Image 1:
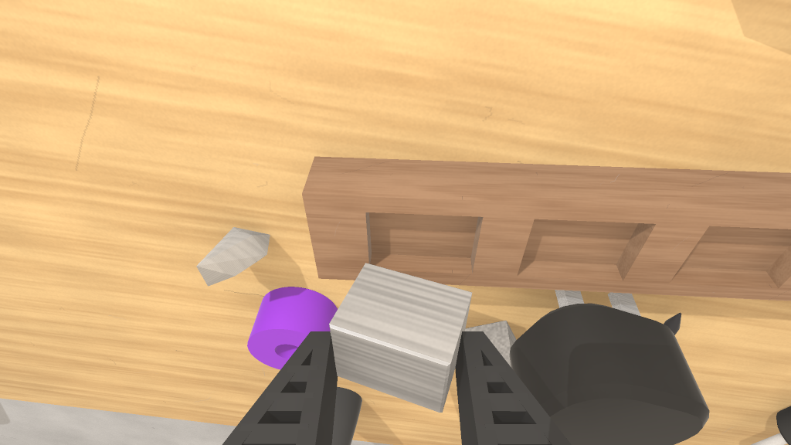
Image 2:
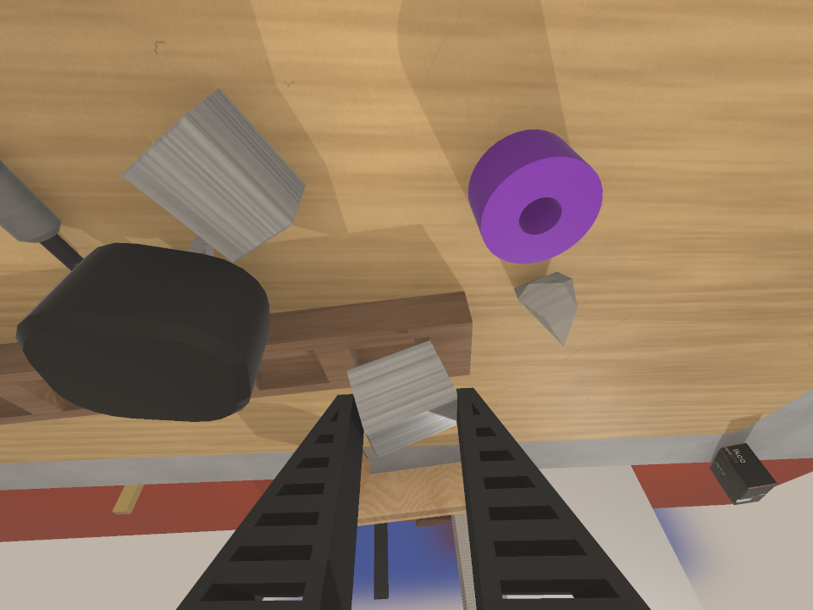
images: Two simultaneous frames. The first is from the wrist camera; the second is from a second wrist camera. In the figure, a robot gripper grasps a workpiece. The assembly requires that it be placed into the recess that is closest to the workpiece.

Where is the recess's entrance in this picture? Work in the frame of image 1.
(422, 245)

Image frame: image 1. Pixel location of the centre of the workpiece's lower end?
(416, 302)

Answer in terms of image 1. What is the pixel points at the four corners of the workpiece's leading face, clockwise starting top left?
(368, 263), (470, 291), (461, 340), (370, 312)

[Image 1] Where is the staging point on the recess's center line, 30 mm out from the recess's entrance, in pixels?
(419, 347)

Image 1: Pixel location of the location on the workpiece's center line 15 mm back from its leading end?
(396, 349)

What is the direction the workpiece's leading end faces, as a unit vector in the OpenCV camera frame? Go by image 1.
[0.35, -0.60, 0.72]

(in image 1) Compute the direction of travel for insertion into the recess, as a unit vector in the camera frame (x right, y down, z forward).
[0.06, -0.69, 0.72]

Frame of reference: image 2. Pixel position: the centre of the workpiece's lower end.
(392, 370)

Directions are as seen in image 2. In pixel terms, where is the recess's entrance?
(392, 359)

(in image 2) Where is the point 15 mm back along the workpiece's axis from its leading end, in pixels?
(408, 411)

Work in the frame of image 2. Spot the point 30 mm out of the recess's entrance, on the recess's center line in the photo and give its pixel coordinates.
(395, 438)

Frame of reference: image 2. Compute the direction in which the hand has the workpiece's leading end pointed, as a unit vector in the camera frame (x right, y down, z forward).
[-0.35, -0.69, 0.63]

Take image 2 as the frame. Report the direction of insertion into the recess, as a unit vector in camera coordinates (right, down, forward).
[-0.06, -0.71, 0.70]

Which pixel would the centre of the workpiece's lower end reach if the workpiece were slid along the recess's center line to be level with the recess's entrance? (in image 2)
(391, 343)

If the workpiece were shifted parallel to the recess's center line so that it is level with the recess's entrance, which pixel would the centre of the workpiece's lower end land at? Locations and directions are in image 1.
(417, 268)

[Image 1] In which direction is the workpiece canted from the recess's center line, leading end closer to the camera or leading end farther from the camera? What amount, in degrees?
5 degrees farther

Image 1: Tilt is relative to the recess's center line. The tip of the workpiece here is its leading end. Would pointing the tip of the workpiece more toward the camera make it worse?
No

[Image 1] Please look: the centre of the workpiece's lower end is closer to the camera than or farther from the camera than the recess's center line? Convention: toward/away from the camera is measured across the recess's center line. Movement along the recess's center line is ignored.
Farther

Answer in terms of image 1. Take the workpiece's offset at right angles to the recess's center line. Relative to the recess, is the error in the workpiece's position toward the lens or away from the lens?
Away from the lens

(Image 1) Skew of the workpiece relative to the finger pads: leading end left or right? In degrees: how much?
20 degrees right

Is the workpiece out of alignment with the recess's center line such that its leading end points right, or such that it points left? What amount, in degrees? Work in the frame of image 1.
17 degrees right

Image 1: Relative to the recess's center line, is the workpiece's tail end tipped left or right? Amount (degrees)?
17 degrees left
